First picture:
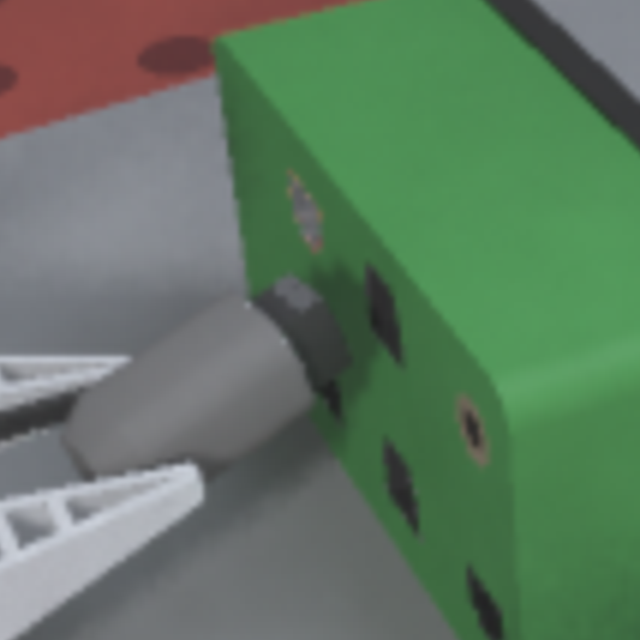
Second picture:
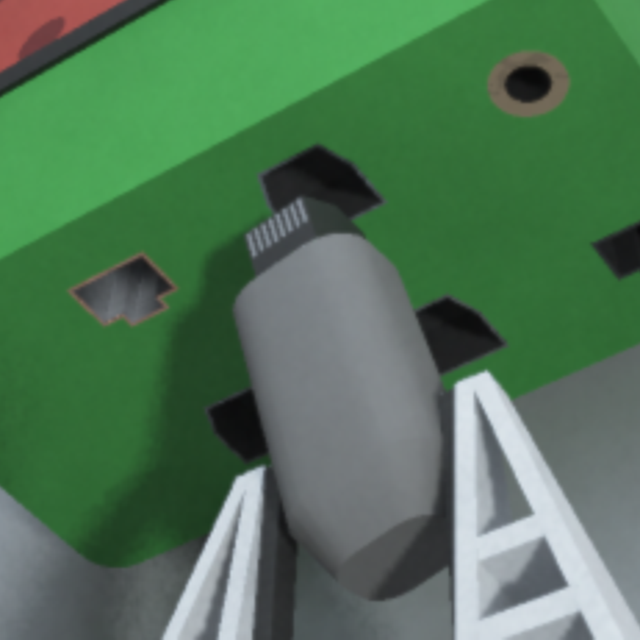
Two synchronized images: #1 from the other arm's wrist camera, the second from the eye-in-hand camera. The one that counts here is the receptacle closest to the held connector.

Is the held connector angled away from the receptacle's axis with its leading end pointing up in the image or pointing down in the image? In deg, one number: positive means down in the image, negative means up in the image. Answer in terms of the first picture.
-18.2
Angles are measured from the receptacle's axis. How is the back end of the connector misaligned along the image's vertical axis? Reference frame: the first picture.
Tilted down
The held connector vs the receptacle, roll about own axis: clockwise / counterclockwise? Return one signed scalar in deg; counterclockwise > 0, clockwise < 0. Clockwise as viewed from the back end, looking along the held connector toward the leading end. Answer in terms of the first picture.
-1.3
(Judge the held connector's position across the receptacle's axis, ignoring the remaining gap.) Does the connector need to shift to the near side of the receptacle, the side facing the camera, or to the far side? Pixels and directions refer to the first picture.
far
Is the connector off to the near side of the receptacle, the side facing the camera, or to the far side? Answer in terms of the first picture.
near
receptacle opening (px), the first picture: (383, 313)
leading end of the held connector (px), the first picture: (319, 314)
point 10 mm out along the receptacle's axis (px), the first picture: (321, 331)
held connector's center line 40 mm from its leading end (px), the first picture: (98, 471)
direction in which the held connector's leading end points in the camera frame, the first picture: [0.76, -0.59, 0.29]
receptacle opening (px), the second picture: (316, 191)
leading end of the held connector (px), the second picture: (298, 236)
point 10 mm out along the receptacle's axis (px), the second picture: (313, 247)
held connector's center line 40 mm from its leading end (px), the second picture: (399, 543)
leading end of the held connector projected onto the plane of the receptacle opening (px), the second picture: (302, 181)
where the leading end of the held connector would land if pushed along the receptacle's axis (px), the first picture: (380, 297)
